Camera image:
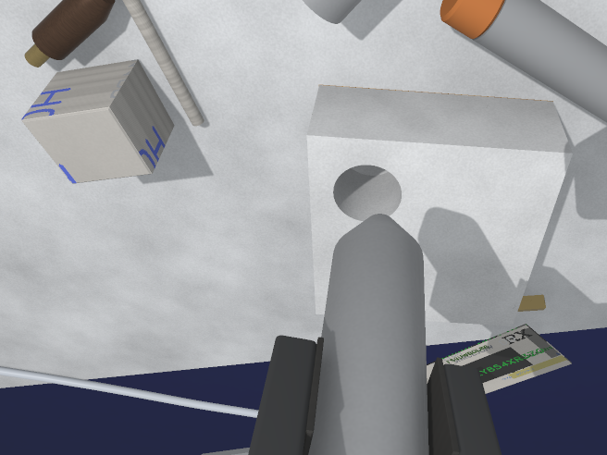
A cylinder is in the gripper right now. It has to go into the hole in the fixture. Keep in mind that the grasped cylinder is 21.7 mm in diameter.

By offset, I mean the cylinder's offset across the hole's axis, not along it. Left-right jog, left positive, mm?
4.4 mm

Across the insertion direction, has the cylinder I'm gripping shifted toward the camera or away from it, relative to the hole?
It has shifted toward the camera.
